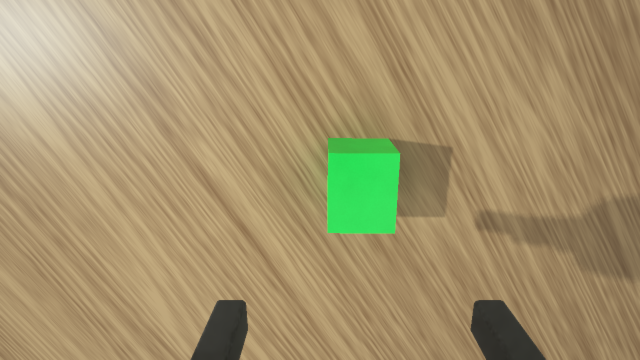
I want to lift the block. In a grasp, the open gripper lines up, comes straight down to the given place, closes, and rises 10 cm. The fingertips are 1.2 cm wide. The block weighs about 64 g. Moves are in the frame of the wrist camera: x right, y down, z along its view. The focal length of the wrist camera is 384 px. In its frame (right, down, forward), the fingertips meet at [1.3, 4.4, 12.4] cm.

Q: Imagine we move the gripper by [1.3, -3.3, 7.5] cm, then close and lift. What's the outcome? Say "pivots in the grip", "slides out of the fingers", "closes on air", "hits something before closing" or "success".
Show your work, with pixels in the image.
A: Open fingertips: [300, 200] and [439, 200]
Their height above the table: 5.1 cm
Way in: clear.
Between the pads: nothing. They close 1.0 cm short of it.
Answer: closes on air
